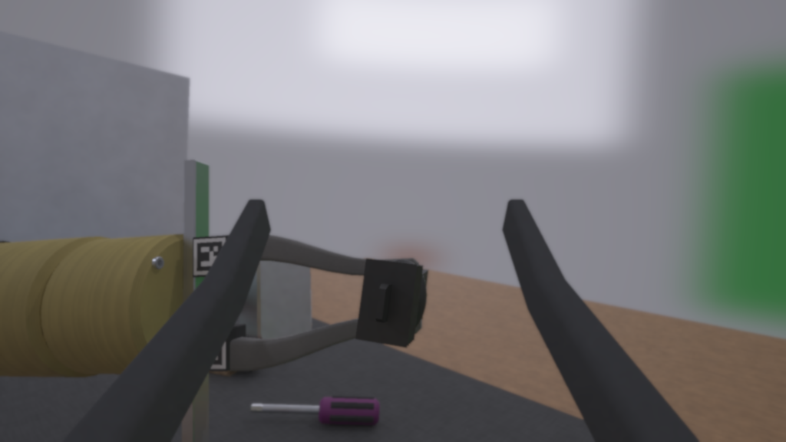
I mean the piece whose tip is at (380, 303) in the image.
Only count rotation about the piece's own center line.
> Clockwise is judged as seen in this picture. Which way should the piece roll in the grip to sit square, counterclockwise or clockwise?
counterclockwise
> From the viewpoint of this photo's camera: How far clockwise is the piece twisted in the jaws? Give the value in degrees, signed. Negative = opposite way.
10
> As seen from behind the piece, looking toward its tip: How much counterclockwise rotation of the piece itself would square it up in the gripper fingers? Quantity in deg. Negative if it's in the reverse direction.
-10
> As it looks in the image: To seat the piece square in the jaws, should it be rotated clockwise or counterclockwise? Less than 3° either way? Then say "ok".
counterclockwise
